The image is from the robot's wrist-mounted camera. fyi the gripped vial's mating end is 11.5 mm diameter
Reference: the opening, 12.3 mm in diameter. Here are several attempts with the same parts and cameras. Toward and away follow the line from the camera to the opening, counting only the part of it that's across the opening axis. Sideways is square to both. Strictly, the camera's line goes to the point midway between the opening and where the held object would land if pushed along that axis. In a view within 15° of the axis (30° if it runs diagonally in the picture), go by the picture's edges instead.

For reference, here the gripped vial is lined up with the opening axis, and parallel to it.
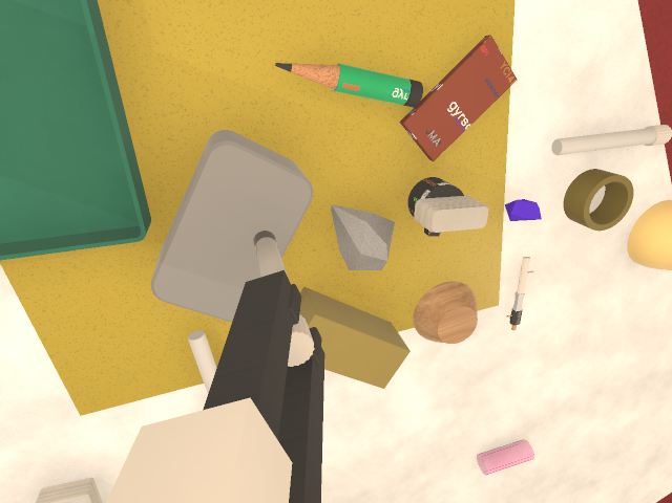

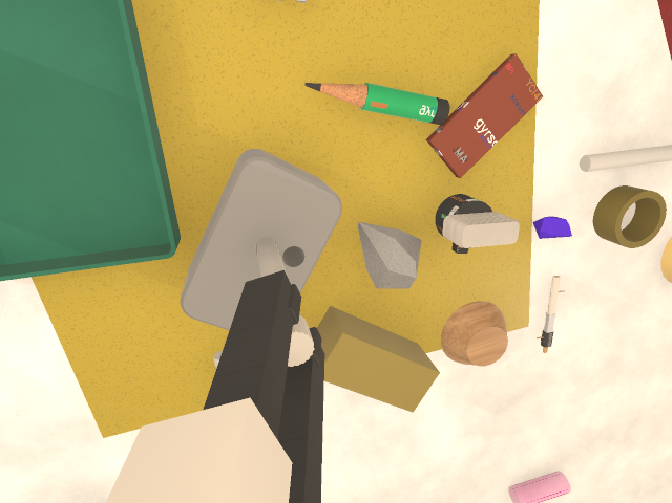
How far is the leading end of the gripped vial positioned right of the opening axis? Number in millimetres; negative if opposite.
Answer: -12.7
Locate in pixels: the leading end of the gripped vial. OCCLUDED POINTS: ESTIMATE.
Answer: (266, 246)
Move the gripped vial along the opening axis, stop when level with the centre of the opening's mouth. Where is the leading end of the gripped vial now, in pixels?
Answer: (266, 246)
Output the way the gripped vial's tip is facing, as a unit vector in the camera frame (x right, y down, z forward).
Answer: [-0.25, -0.39, 0.89]

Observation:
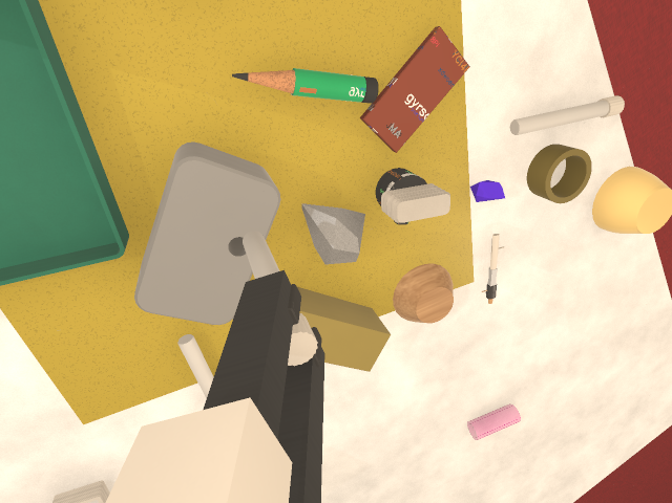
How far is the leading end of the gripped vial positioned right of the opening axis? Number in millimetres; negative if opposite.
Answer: 8.4
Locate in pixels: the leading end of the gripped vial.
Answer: (253, 240)
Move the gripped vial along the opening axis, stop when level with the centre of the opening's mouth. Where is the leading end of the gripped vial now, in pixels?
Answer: (248, 225)
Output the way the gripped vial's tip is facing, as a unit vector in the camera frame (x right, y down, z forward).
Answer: [-0.33, -0.43, 0.84]

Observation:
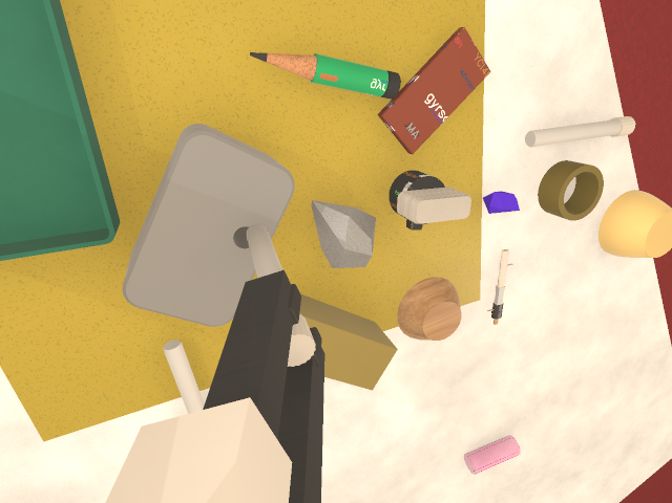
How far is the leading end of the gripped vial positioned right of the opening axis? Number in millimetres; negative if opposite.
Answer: 6.4
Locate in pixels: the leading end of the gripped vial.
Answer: (256, 233)
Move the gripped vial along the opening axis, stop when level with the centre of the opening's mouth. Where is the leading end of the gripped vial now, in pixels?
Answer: (256, 232)
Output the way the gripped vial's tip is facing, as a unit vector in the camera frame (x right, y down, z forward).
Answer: [-0.30, -0.47, 0.83]

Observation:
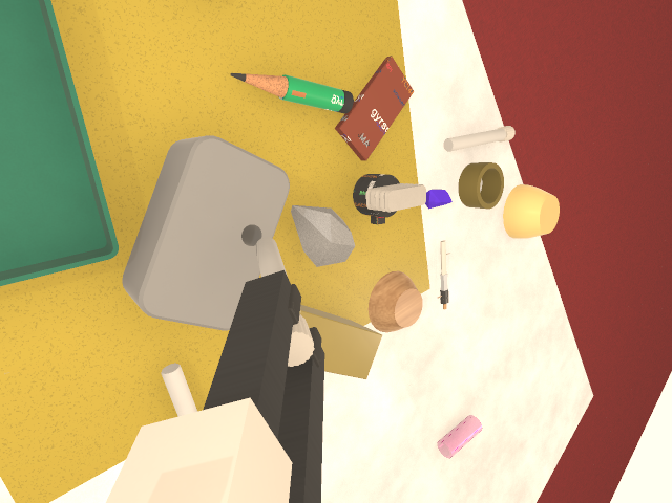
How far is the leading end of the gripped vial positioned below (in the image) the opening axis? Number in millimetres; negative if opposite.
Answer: 3.3
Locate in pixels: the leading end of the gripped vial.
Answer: (266, 246)
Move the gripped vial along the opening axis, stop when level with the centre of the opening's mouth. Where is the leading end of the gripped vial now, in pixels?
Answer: (255, 243)
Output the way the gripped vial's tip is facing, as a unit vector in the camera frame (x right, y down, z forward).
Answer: [-0.25, -0.39, 0.89]

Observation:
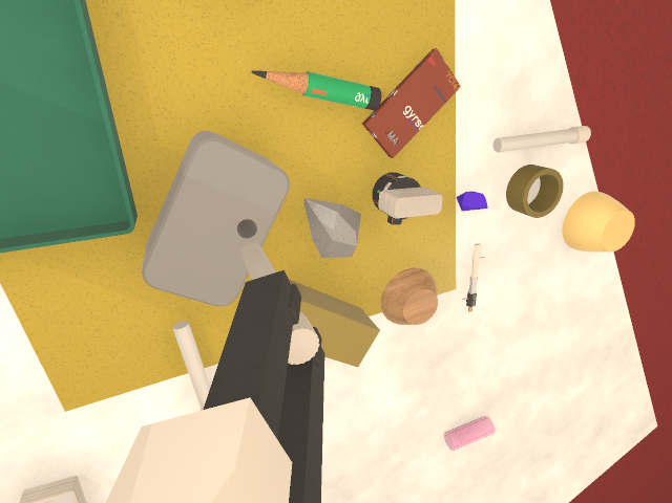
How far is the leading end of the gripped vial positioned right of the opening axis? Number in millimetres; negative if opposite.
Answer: -3.7
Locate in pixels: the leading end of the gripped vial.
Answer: (252, 252)
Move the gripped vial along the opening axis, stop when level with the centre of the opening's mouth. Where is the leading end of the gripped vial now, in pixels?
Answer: (241, 231)
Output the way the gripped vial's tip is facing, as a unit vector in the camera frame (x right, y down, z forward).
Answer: [-0.35, -0.35, 0.87]

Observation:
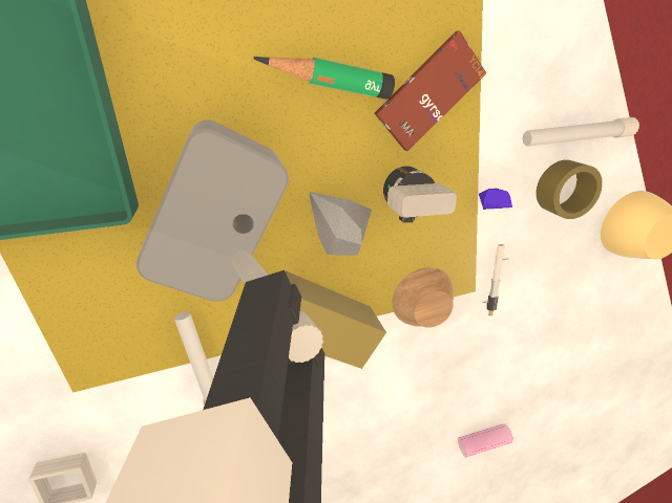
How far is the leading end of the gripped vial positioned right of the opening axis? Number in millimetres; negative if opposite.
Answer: -3.1
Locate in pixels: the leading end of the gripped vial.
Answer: (242, 260)
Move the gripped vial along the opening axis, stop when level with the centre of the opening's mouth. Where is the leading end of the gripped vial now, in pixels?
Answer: (239, 238)
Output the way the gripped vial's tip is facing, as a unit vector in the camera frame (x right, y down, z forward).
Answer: [-0.42, -0.29, 0.86]

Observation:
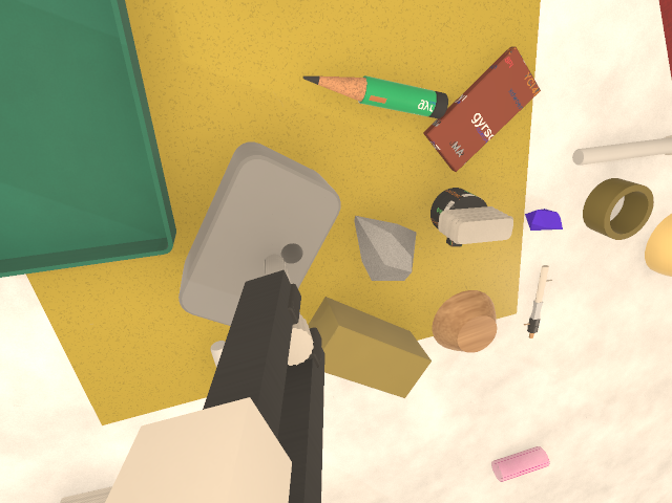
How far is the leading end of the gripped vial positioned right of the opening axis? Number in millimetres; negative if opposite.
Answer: -11.0
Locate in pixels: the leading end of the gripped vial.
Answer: (274, 263)
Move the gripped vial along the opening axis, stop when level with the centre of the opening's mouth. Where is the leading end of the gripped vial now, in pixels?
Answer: (273, 262)
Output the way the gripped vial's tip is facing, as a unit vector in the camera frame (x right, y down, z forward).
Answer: [-0.21, -0.28, 0.94]
